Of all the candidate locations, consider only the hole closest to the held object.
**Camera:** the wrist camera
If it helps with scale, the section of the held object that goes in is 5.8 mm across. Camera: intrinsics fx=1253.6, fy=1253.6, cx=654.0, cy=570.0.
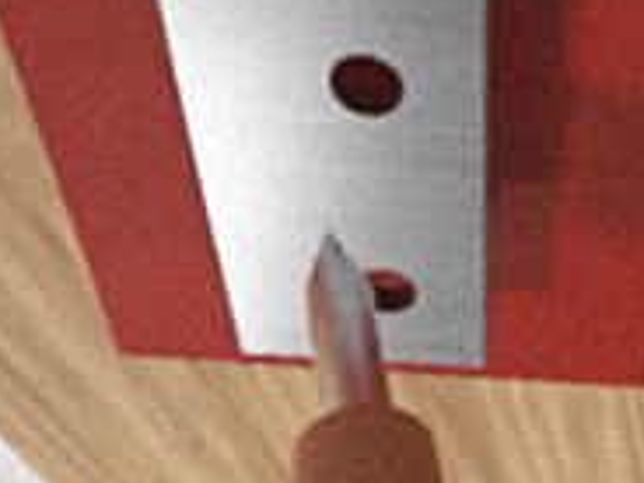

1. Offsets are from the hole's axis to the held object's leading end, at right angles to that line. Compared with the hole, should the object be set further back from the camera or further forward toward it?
Further forward

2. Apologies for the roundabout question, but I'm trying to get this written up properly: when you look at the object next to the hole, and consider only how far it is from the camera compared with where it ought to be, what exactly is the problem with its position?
It's too far from the camera

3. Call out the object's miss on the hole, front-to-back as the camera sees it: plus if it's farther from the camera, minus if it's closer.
+3 mm

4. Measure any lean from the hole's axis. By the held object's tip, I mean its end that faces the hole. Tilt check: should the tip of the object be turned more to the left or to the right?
right

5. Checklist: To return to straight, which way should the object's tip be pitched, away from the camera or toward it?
The tip should be pitched 10° toward the camera.

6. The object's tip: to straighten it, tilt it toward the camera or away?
Toward, by 10°.

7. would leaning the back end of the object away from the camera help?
yes

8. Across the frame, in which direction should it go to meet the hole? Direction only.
right
